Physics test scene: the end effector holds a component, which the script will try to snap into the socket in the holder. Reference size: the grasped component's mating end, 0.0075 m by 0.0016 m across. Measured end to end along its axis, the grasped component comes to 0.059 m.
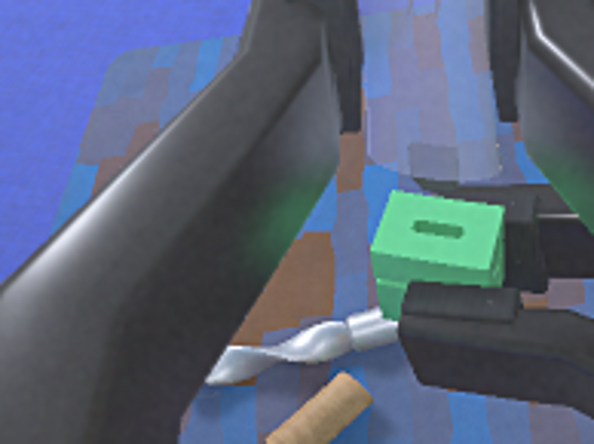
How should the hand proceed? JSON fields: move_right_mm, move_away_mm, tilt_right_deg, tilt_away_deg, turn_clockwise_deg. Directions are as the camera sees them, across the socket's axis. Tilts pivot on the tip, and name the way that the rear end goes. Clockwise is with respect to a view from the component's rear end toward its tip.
{"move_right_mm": -0.1, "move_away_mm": -0.4, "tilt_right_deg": 0, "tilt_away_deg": 0, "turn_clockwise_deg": 0}
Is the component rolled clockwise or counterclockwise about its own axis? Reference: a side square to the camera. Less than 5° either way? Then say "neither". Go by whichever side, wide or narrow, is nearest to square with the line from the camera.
clockwise
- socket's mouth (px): (438,229)
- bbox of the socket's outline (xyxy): [411, 219, 465, 239]
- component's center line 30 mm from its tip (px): (424,51)
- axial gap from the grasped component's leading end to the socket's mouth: 9.7 mm
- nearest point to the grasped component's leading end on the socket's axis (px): (435,193)
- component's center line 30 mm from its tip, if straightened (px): (426,51)
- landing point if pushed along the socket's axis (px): (439,227)
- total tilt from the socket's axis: 0°
